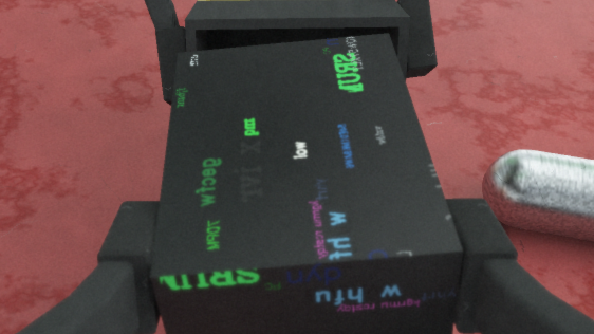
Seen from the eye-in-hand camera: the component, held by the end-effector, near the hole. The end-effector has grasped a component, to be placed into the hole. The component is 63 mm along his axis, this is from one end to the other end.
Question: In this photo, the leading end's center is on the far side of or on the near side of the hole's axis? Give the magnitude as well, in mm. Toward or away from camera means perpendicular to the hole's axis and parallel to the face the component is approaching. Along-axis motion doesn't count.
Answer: near side, 0.3 mm
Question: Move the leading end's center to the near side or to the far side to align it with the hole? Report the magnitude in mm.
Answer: far side, 0.3 mm
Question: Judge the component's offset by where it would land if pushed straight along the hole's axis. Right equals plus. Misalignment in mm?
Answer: -2.3 mm
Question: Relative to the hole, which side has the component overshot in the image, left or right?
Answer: Left
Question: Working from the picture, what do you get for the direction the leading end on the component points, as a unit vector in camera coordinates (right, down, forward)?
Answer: [-0.04, -0.64, 0.77]
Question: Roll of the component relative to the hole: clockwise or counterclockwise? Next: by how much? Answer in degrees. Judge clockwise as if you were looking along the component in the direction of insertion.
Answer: counterclockwise, 4 degrees
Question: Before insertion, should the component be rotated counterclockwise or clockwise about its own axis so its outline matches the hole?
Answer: clockwise
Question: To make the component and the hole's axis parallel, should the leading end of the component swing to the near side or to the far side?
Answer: far side
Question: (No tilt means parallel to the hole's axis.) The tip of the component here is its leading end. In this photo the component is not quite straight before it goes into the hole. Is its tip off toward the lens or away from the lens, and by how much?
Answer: Toward the lens, 17°
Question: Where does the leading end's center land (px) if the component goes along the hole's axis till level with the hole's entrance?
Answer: (286, 85)
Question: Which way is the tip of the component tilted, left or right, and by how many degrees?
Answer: Left, 2 degrees
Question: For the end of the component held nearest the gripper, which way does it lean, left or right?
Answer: right
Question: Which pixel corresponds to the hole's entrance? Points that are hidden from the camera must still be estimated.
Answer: (296, 85)
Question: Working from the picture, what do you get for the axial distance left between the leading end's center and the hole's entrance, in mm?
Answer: 6.9 mm
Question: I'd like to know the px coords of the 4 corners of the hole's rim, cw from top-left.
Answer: (195, 29), (399, 27), (392, 138), (201, 140)
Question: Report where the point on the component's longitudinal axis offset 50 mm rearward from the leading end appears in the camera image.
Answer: (303, 260)
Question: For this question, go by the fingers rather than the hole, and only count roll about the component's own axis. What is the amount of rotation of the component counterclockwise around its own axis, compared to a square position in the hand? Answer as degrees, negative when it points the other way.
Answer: +4
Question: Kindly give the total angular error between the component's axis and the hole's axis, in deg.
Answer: 17 degrees
